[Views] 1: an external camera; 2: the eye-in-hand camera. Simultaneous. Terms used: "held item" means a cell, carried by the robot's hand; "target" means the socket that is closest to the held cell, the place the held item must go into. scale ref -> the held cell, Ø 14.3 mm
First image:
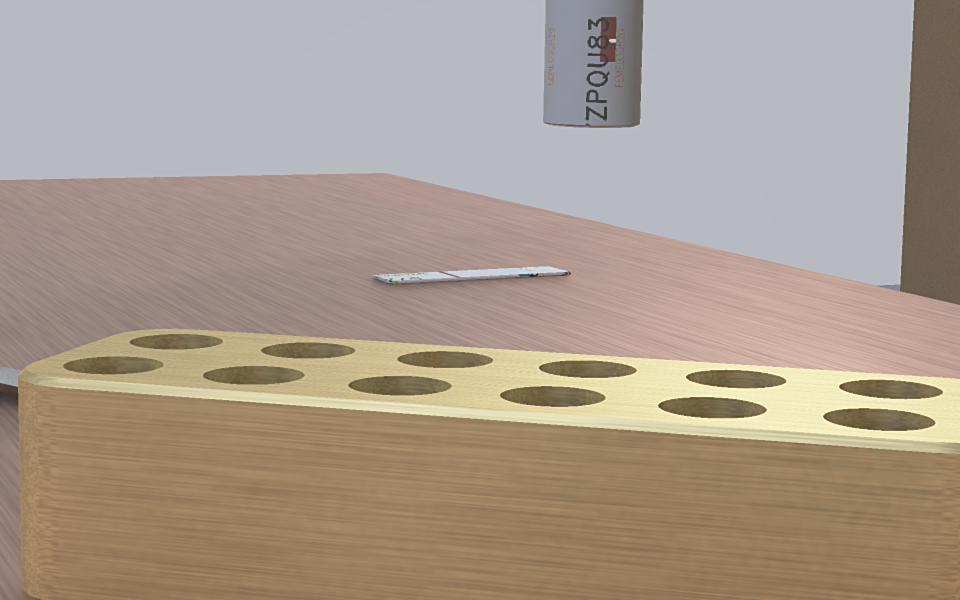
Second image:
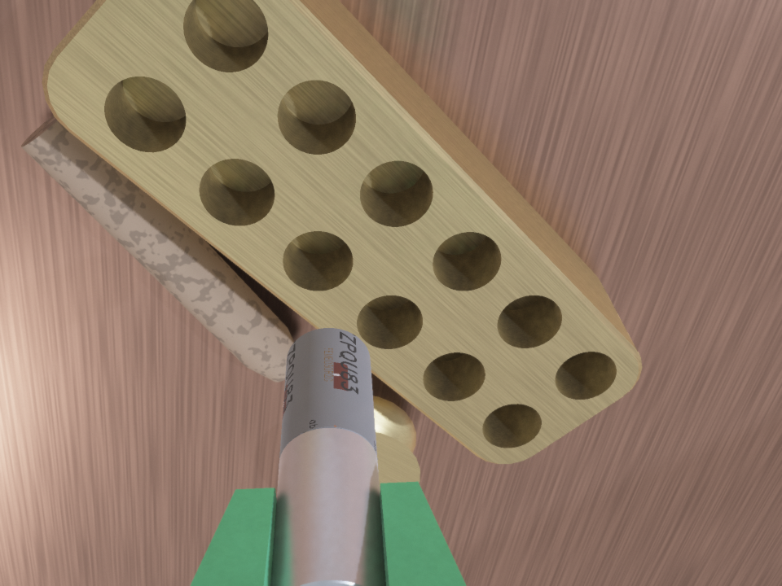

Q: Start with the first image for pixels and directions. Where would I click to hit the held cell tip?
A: x=591, y=125
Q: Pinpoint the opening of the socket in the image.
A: x=587, y=368
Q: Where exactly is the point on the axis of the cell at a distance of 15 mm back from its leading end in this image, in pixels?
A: x=594, y=22
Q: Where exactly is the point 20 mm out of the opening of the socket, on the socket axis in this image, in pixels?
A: x=591, y=238
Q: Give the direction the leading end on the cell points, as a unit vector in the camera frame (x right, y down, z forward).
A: [-0.02, 0.99, 0.15]
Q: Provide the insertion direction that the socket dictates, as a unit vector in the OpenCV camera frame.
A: [-0.02, 0.99, 0.15]
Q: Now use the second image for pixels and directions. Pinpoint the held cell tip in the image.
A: x=328, y=360
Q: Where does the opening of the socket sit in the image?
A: x=318, y=261
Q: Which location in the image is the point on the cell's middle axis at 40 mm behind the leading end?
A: x=328, y=552
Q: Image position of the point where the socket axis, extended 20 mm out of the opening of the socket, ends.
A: x=316, y=316
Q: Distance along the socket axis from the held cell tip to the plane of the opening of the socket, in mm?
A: 37 mm
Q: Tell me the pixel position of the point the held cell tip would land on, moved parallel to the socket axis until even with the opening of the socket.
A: x=328, y=250
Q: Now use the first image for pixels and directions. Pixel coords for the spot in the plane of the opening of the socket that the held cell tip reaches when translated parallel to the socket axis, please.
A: x=585, y=373
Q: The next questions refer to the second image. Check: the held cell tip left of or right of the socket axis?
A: Right
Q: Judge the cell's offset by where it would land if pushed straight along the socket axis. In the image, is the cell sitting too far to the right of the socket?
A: Yes
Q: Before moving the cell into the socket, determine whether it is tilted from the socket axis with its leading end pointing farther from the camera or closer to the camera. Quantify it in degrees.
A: 0°
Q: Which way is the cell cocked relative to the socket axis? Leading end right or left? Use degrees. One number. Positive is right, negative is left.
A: 0
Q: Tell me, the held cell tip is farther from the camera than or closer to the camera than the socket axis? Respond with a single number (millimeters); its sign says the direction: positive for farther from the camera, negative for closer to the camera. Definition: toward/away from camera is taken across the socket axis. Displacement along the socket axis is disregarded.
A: -3
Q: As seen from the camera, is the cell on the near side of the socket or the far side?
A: near
